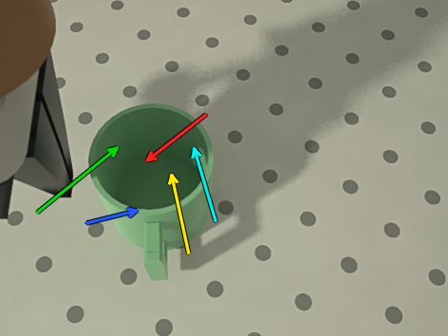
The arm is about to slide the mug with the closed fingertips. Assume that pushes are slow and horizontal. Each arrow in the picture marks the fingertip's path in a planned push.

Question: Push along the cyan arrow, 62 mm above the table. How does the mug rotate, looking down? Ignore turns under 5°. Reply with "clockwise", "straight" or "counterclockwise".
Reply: counterclockwise
